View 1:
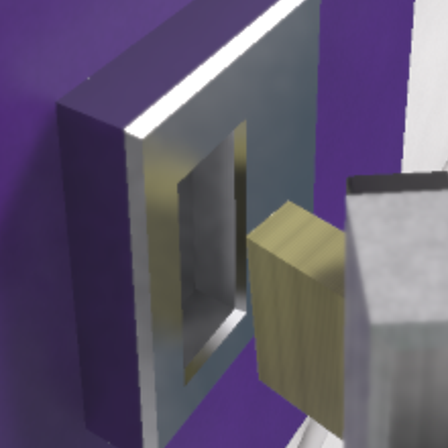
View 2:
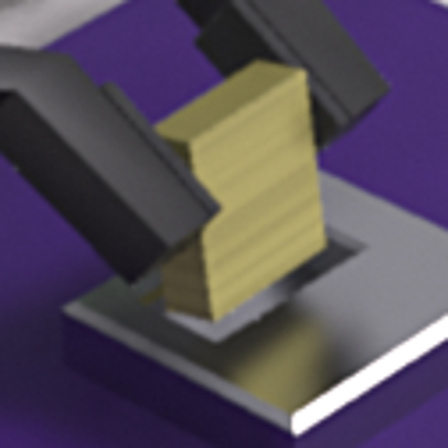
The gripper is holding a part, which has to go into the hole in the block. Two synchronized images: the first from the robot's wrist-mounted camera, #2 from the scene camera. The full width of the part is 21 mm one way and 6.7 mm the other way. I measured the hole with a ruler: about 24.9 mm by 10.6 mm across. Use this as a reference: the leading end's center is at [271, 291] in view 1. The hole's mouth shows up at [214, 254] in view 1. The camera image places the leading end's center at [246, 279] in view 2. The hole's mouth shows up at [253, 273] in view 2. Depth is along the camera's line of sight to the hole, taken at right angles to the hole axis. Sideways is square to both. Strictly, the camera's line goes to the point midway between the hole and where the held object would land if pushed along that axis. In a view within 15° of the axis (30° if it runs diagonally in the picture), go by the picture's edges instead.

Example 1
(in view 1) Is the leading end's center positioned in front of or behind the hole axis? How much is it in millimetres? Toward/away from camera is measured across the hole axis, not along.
7.7 mm behind
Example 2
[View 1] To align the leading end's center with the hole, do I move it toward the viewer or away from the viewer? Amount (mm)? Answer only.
7.7 mm toward
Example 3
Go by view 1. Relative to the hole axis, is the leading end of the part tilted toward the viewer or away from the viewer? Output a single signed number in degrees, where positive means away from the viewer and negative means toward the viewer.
8
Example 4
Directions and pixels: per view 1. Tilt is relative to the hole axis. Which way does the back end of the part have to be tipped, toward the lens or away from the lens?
Away from the lens
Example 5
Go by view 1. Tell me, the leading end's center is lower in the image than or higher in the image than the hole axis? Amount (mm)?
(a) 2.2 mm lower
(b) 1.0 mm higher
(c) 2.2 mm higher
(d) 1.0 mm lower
d
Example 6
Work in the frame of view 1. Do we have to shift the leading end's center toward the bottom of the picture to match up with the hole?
No
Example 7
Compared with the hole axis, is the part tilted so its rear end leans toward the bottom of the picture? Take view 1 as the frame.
Yes
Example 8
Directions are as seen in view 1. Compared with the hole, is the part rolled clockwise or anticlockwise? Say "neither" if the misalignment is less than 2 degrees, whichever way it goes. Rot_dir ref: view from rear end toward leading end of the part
Anticlockwise
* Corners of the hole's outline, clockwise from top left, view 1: [182, 186], [241, 130], [242, 311], [189, 375]
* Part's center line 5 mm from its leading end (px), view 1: [308, 315]
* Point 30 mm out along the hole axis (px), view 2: [258, 53]
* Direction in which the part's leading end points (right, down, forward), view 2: [0.19, 0.89, 0.41]
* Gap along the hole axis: 4.3 mm
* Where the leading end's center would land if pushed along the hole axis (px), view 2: [246, 310]
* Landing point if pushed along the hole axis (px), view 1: [237, 275]
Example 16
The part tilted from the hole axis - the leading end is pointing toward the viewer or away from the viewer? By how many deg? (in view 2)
8 degrees toward
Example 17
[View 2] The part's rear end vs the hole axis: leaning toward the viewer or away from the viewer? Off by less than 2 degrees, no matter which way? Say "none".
Away
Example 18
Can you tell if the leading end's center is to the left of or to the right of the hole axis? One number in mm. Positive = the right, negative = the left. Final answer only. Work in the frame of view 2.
-0.8
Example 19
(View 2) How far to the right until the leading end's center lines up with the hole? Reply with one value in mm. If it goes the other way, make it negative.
0.8
